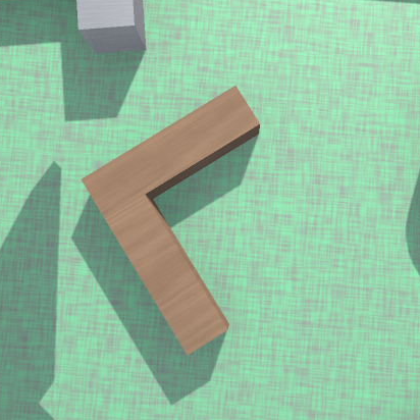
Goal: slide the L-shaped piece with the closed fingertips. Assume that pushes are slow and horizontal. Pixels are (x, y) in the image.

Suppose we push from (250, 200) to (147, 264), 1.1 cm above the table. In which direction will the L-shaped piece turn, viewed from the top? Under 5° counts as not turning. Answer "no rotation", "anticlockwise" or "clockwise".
clockwise

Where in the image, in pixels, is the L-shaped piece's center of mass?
(171, 209)

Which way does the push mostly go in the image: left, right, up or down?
left
